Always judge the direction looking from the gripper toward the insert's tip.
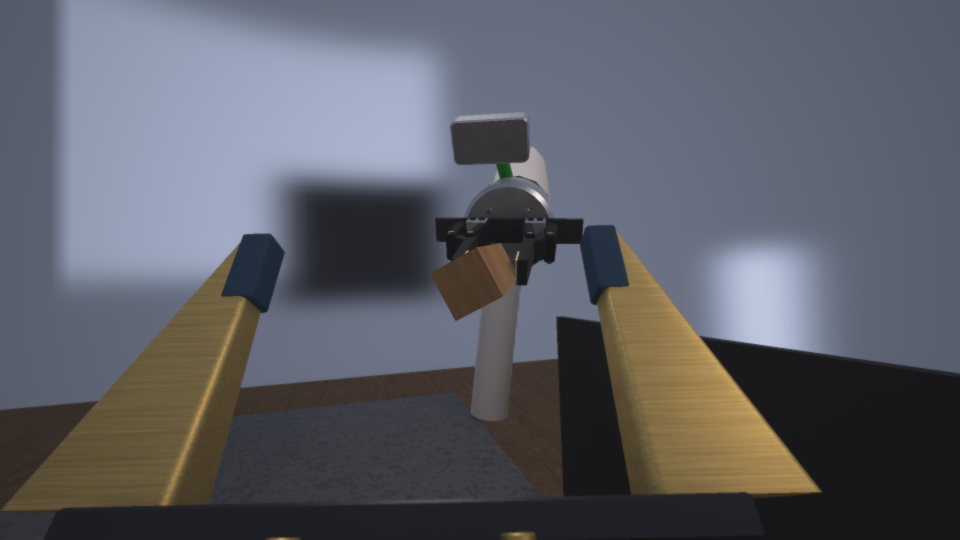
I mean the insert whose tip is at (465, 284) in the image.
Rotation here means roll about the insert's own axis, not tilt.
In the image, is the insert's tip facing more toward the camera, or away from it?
toward
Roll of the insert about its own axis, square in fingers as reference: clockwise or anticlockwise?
clockwise
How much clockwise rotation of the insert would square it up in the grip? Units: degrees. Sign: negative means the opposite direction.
-30
